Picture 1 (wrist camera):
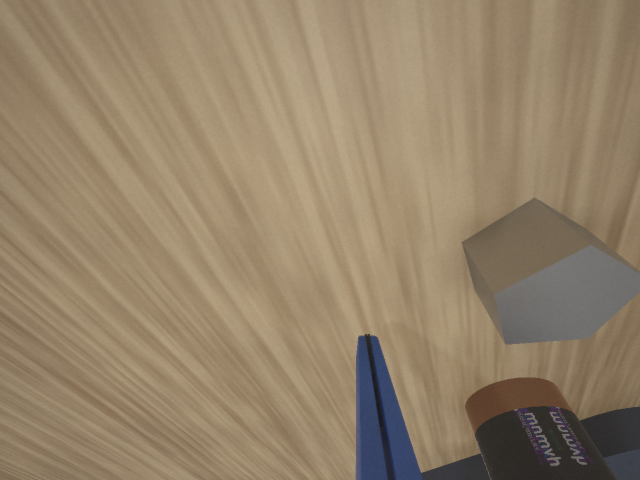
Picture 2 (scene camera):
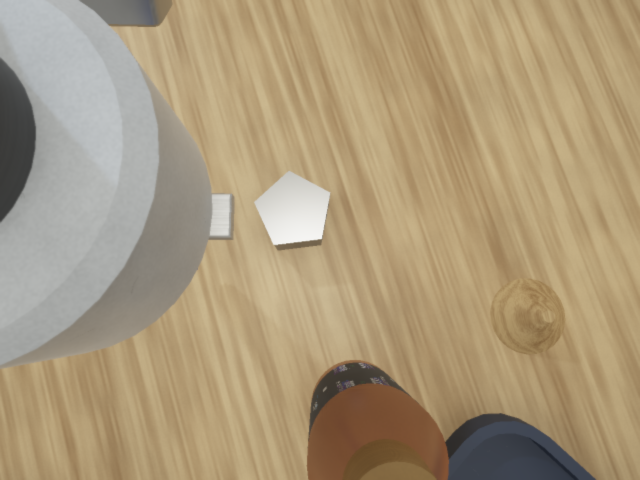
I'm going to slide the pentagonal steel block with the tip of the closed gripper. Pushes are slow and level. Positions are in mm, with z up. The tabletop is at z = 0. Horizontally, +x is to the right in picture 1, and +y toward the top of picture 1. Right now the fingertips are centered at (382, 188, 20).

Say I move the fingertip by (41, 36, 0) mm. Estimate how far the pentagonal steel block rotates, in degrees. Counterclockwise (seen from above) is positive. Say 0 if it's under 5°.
-25

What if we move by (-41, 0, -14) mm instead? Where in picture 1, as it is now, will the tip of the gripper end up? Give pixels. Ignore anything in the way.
(262, 313)

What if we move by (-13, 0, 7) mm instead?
(330, 359)

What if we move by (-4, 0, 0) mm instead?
(356, 342)
